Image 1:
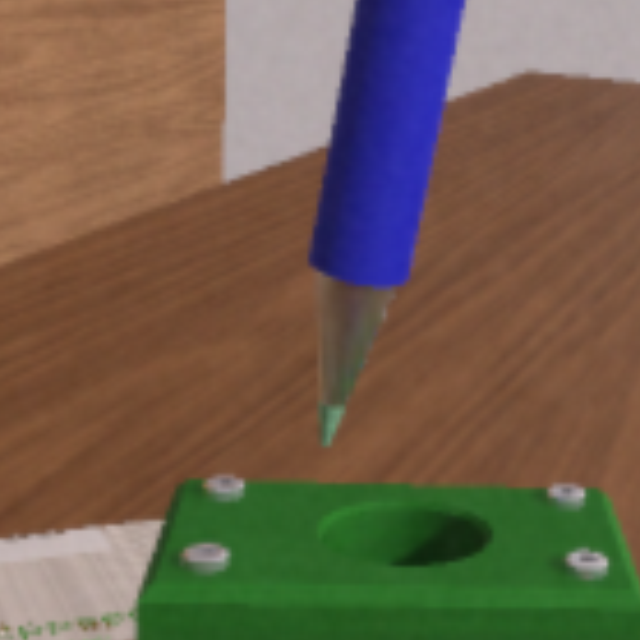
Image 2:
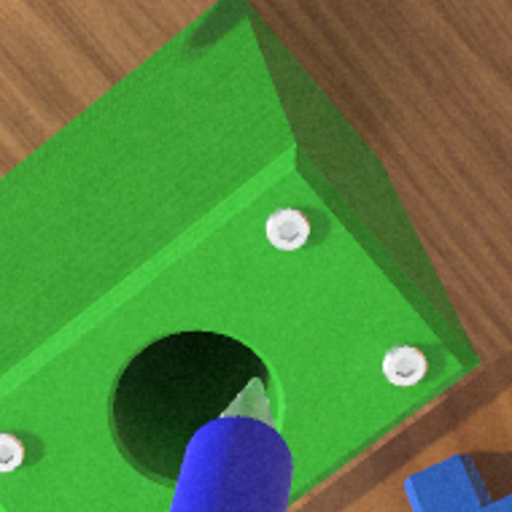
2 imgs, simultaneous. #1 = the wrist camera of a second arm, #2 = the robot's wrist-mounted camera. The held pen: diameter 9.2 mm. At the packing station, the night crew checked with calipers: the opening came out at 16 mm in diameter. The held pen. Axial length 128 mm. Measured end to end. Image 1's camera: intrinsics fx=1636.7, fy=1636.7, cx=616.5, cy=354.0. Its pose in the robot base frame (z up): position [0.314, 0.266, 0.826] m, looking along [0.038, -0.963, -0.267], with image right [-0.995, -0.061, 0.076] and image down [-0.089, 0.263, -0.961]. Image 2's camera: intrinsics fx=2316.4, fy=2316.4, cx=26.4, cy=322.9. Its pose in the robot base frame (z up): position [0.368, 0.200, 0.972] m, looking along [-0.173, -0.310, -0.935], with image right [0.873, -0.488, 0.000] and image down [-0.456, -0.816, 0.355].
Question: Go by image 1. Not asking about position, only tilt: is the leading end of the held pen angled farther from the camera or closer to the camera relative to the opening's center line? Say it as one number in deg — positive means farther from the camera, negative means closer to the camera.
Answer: 6

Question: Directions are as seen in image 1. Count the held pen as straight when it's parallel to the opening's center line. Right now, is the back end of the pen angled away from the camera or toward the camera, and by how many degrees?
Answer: Toward the camera, 6 degrees

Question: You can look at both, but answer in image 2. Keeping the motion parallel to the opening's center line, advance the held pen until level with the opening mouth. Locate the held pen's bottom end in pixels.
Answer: (247, 343)

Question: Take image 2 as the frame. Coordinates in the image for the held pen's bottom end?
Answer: (256, 381)

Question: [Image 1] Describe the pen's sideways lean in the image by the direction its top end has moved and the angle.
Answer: Right, 9°

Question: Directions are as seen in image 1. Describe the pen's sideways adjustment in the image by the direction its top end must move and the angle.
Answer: Left, 9°

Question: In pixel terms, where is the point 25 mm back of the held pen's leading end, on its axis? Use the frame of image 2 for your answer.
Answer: (230, 501)

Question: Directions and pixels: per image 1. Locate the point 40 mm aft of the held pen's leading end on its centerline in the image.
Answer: (404, 32)

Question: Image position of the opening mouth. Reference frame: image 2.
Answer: (196, 409)

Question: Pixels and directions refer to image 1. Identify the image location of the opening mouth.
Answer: (405, 531)

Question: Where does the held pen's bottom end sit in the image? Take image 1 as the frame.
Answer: (324, 443)

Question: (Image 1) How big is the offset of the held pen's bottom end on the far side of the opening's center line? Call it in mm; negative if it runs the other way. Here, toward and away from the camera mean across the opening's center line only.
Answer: -2.2

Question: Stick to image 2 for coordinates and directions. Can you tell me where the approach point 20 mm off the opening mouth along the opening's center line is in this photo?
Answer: (211, 497)

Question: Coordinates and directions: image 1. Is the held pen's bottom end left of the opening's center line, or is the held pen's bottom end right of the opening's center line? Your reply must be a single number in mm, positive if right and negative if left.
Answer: -8.1

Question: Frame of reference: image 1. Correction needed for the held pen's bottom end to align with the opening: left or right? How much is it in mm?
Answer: right, 8.1 mm

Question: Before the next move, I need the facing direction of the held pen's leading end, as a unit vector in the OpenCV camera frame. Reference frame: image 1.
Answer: [-0.23, 0.91, 0.33]

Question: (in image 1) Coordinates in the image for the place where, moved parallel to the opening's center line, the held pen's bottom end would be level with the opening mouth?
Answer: (321, 538)
